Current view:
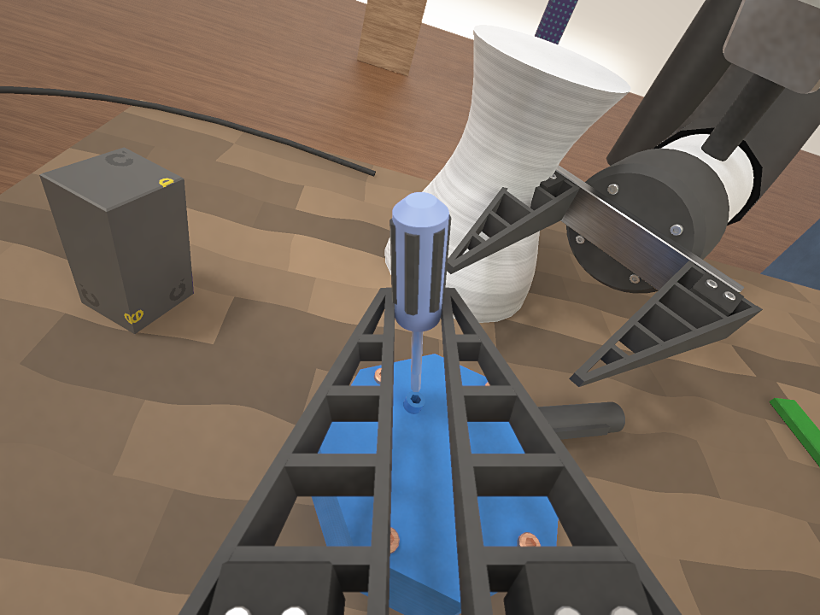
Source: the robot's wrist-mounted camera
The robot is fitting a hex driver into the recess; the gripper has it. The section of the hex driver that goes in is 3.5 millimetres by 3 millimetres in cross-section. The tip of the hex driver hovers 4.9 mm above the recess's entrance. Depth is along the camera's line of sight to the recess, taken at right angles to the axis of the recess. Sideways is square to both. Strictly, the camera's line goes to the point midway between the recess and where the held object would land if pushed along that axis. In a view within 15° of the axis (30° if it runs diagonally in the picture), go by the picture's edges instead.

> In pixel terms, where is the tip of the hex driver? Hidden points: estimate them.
(415, 388)
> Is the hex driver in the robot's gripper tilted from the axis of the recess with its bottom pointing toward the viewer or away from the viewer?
away
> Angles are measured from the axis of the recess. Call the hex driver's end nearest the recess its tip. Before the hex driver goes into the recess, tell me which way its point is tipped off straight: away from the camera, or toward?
Away
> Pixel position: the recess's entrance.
(415, 399)
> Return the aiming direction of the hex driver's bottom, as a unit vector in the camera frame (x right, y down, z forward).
[0.00, 0.72, 0.70]
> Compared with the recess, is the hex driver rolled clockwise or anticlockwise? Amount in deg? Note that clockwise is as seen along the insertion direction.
Unclear from this view: probably between 21° clockwise and 9° anticlockwise. I'd look again from closer, or from another side.
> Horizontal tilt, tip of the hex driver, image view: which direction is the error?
Right
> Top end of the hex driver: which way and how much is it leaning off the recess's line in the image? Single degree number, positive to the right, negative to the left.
-14°
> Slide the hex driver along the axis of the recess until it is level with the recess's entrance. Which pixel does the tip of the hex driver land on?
(411, 396)
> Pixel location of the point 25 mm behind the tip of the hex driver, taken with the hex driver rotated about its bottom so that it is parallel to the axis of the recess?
(438, 342)
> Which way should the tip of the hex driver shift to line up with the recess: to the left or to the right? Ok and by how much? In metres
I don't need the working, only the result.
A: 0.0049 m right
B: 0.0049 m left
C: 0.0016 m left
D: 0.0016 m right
D
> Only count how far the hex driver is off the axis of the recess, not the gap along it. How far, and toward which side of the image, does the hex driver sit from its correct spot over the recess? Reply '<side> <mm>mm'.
left 1.6mm
